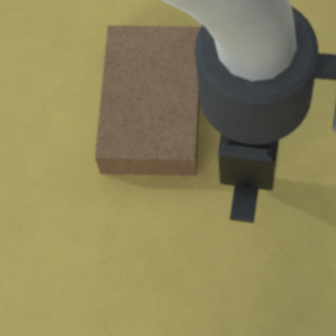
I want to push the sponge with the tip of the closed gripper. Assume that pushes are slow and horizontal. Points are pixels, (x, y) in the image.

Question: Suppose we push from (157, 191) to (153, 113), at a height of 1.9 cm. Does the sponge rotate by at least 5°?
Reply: No.
